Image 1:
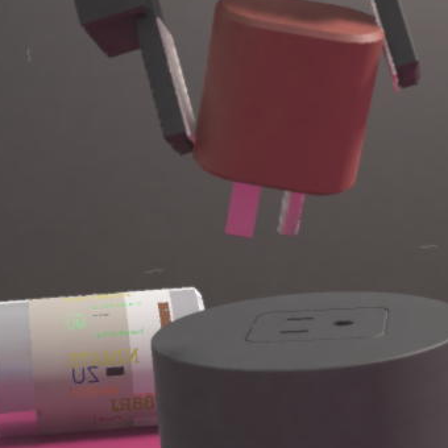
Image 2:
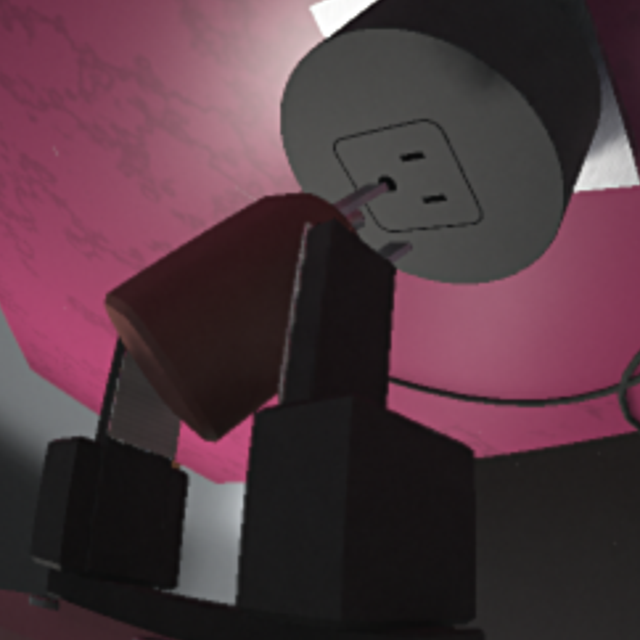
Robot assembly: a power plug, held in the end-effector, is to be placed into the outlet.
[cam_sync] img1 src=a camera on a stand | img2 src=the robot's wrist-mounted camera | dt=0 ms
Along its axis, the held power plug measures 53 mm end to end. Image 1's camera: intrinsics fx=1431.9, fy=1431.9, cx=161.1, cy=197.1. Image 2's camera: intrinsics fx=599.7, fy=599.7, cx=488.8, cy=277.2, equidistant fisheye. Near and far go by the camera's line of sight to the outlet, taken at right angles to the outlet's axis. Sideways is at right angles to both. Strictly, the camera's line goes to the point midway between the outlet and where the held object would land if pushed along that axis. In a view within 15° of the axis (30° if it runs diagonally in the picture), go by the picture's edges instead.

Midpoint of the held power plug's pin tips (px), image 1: (262, 228)
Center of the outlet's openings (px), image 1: (318, 324)
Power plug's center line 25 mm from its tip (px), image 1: (280, 129)
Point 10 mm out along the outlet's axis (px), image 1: (315, 283)
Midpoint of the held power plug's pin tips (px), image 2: (375, 216)
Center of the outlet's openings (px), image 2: (406, 181)
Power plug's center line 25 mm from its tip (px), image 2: (276, 281)
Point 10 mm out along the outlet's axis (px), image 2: (388, 206)
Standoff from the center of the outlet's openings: 25.7 mm
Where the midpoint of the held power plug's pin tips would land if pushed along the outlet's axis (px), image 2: (426, 145)
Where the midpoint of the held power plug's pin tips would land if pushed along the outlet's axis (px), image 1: (271, 335)
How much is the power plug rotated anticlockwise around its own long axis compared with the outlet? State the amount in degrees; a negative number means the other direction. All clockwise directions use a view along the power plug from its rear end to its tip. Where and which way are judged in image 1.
4
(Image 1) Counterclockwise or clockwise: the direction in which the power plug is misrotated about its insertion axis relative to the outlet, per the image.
counterclockwise
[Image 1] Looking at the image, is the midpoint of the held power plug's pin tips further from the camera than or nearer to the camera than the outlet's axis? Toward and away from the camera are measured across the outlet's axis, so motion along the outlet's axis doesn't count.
Nearer
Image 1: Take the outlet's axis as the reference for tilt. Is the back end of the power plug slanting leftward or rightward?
It slants rightward.
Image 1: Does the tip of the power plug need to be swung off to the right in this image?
Yes.
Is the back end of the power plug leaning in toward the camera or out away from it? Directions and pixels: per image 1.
toward
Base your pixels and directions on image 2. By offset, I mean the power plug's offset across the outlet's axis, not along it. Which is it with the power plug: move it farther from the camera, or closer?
Move it farther from the camera, 13.5 mm.
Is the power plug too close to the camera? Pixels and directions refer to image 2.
Yes.
